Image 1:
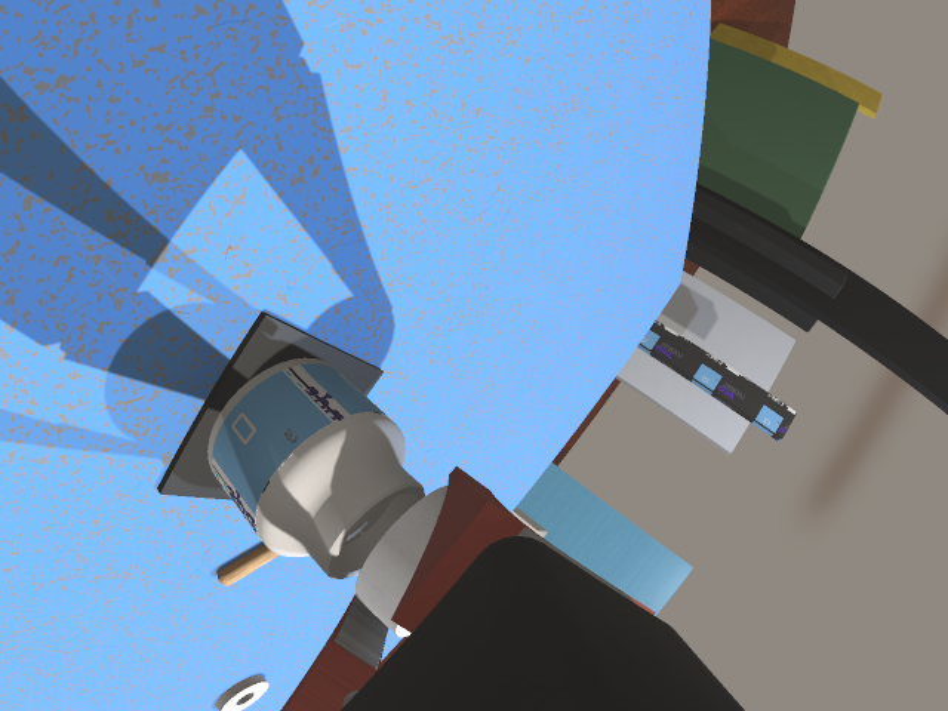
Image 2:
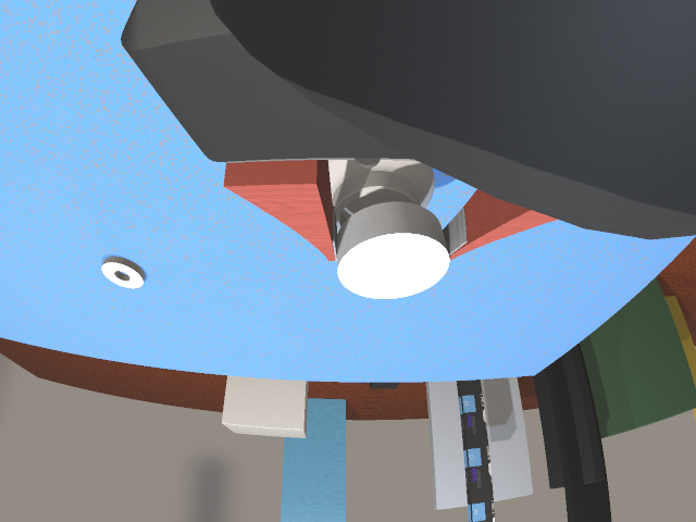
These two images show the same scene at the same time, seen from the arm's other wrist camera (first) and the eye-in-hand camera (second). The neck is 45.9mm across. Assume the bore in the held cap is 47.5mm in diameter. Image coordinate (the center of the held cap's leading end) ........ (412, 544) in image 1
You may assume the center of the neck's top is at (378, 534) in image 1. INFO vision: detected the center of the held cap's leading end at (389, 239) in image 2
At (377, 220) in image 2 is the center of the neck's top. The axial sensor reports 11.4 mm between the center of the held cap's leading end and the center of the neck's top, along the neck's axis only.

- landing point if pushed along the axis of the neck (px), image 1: (389, 522)
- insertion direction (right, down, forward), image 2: [0.00, -0.81, 0.59]
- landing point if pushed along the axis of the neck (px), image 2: (388, 222)
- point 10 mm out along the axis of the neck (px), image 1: (398, 554)
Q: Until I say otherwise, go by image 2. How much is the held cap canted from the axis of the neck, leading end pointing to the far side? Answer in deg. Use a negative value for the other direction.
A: 0
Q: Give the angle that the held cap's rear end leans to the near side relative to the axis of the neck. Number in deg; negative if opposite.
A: 0
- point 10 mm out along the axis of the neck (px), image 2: (378, 236)
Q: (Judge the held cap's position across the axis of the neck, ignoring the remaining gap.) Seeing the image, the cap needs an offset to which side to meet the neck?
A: The left
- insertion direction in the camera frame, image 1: [-0.73, -0.53, 0.43]
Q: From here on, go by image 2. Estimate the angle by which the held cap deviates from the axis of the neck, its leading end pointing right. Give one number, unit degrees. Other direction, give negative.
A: -3
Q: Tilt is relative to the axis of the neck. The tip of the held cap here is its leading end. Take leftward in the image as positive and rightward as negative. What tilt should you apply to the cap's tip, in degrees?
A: -3°
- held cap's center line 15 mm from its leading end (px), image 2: (393, 264)
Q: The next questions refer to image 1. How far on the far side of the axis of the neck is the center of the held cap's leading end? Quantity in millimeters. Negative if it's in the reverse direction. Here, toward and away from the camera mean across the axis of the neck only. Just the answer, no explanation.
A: -1.3
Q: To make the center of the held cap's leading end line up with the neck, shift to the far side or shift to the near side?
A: far side
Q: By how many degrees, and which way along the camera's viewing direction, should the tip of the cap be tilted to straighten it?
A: 2° toward the camera
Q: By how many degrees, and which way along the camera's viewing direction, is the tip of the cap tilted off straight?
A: 2° away from the camera
